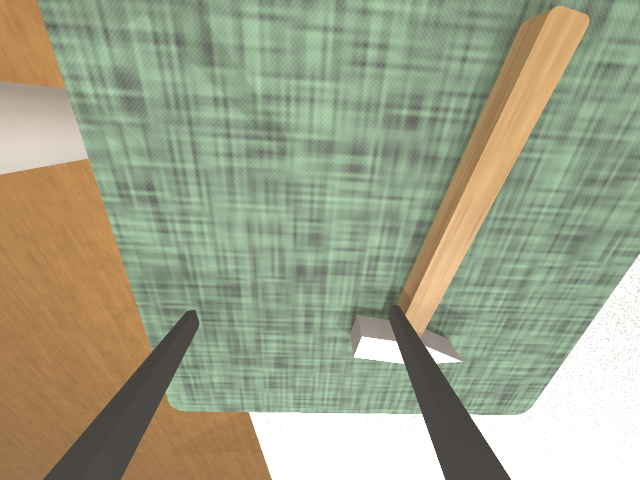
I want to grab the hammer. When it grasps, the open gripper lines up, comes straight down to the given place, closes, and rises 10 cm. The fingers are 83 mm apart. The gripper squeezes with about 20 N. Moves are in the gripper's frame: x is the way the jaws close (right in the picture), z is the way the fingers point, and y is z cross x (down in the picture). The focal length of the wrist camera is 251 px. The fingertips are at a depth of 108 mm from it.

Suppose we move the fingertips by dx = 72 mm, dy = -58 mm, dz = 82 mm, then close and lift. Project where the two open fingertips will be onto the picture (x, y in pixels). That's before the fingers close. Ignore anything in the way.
(346, 150) and (477, 148)

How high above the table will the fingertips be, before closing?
8 mm

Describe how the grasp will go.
A finger hits the hammer on the way in.
